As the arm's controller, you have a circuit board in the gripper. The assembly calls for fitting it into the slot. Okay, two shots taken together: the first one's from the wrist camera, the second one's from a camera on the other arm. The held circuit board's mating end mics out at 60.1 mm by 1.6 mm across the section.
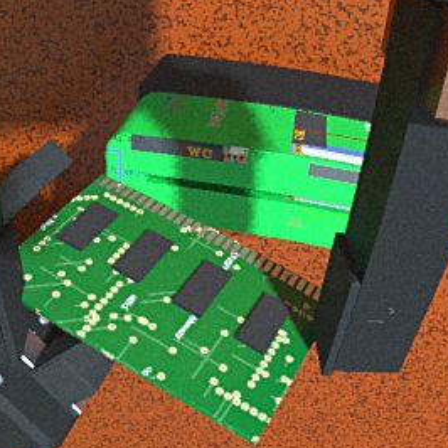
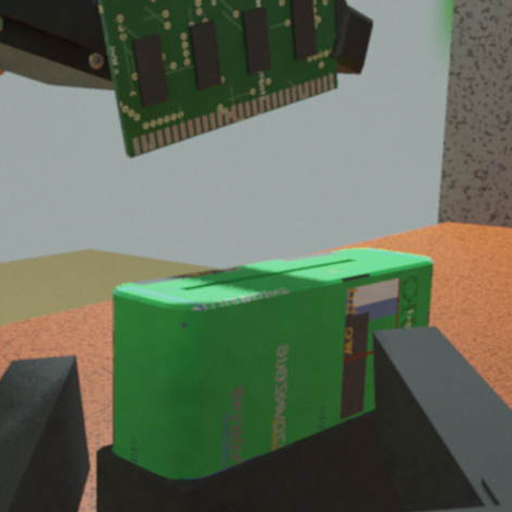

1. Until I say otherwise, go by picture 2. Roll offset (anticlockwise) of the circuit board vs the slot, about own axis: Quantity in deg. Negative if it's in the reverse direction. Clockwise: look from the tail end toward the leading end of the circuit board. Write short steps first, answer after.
Across its leading end, its midline runs from (132, 156) to (332, 89)
Matched to the slot, that would run from (146, 161) to (317, 86)
So it's rolled about 10° clockwise
So: -10
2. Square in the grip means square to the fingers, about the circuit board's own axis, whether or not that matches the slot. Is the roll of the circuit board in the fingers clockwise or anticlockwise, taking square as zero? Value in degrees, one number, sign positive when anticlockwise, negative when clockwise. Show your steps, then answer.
Across its leading end, its midline runs from (132, 156) to (332, 89)
Square in the fingers, that would run from (143, 160) to (320, 87)
So it's rolled about 8° clockwise
So: -8
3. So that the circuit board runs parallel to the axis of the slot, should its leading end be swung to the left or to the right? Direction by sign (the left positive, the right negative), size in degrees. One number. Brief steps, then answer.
Leading end at (240, 120)
20 mm back along its center line: (230, 31)
If it were straight, that would be at (242, 30)
The difference has a component of 11.6 px to the left
At about 4.51 px/mm, that's 11.6 / 4.51 = 2.6 mm
Its tail end leans asin(2.6 / 20) = 7° that way, so its leading end points to the right
So: 7
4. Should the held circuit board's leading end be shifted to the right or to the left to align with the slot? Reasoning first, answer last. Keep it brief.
Leading end at (240, 120), slot at (277, 272)
Gap along the axis ≈ 35.0 mm
Pushed straight in, it lands at (235, 270)
Its miss has a component of 42.1 px to the left
Scale that way ≈ 4.23 px/mm
Offset = 42.1 / 4.23 = 10.0 mm
So: right
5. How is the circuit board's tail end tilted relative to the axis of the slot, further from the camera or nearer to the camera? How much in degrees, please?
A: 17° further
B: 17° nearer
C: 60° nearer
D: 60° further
B
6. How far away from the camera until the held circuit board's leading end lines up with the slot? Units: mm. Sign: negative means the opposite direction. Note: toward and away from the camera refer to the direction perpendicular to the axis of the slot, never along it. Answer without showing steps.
-1.6
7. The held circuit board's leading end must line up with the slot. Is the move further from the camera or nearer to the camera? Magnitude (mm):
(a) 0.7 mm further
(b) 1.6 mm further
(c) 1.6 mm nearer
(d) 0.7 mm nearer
c
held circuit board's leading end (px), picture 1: (215, 232)
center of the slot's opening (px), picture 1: (253, 193)
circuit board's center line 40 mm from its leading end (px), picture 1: (111, 355)
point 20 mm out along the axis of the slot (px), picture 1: (244, 232)
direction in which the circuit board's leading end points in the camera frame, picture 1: [0.54, -0.67, 0.51]
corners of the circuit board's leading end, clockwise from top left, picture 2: (130, 156), (330, 88), (335, 89), (134, 157)
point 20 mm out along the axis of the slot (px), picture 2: (281, 187)
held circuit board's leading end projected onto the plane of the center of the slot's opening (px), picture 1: (236, 163)
